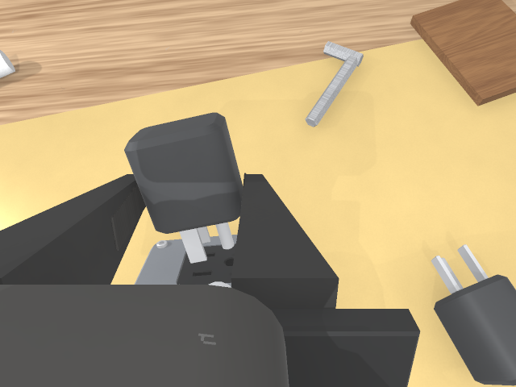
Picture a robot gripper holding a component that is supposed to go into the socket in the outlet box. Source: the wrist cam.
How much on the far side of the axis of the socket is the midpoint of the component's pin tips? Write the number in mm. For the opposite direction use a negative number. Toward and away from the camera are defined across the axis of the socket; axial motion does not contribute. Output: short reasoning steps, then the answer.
Tip at (214, 249), socket at (217, 262)
Gap along the axis ≈ 9.0 mm
Pushed straight in, it lands at (217, 268)
Its miss has a component of 5.5 px nearer to the camera
Scale that way ≈ 1.42 px/mm
Offset = 5.5 / 1.42 = 3.9 mm
Final answer: -3.9
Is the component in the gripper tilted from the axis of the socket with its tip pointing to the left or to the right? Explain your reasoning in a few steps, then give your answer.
Tip at (214, 249)
50 mm back along its center line: (174, 127)
If it were straight, that would be at (192, 123)
The difference has a component of 17.9 px to the left
At about 3.03 px/mm, that's 17.9 / 3.03 = 5.9 mm
Its rear end leans asin(5.9 / 50) = 7° that way, so its tip points to the right
Final answer: Right
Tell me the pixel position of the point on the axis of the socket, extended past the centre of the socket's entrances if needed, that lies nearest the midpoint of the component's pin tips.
(213, 244)
